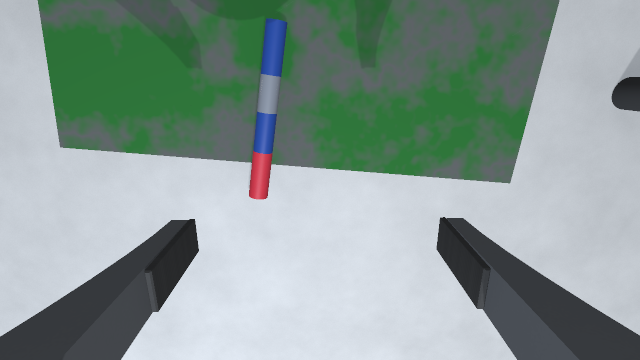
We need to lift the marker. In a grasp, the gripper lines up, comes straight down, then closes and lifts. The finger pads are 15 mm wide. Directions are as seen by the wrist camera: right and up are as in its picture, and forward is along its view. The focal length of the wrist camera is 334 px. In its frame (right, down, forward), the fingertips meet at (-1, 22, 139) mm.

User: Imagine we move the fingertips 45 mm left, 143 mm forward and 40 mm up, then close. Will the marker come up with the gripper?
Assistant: Yes.
